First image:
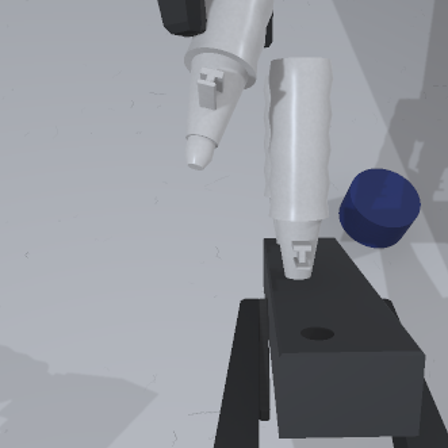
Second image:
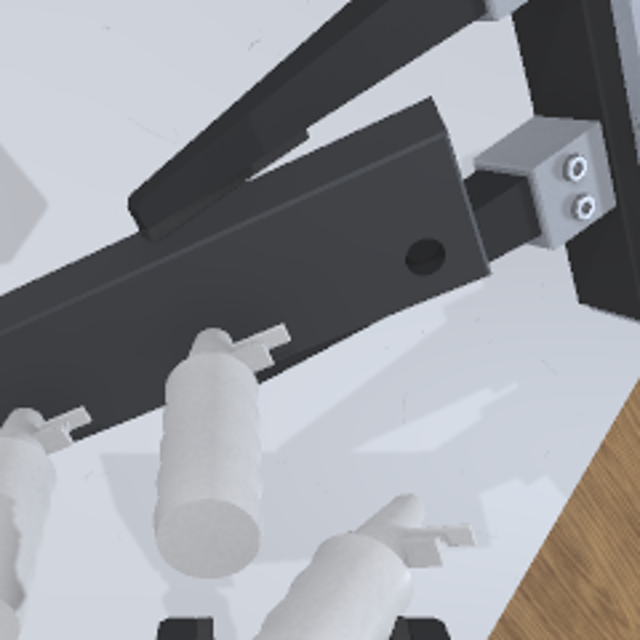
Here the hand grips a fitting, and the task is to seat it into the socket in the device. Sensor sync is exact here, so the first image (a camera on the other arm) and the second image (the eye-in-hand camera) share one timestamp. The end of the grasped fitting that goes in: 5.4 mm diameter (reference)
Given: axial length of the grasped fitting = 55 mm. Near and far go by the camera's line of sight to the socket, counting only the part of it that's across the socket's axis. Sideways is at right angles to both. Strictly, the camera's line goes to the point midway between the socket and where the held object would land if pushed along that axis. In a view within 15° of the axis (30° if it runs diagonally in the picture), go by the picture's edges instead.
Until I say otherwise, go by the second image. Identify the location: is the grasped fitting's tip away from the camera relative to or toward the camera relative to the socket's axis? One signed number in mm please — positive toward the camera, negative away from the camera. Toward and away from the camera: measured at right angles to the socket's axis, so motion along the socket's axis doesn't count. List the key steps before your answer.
The second image: tip at (412, 502), socket at (425, 257)
The first image: tip at (195, 167), socket at (317, 333)
Let g be the gap along the axis, d the offset away from the second image's camera, and s the offset to the right in the second image
s ≈ -11.4 mm
In the second image it looks 33.0 mm out along the axis: 0.45 g + 0.89 d + 0.07 s = 33.0
In the first image it looks 30.6 mm out along the axis: 0.92 g - 0.02 d - 0.39 s = 30.6
Solving: g = 28.9 mm, d = 23.3 mm
Answer: -23.3

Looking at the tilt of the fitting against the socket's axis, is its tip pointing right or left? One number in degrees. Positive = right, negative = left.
25

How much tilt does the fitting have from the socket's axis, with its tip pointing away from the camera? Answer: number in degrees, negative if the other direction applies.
13
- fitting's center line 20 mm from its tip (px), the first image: (219, 72)
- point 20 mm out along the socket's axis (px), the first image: (320, 225)
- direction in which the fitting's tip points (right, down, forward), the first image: [-0.22, 0.96, -0.15]
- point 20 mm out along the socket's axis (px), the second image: (446, 318)
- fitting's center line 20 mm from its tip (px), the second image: (362, 576)
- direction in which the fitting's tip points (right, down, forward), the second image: [0.48, -0.55, 0.69]
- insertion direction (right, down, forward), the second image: [0.01, -0.66, 0.75]
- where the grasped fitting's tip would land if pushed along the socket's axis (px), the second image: (389, 399)
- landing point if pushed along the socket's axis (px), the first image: (201, 309)
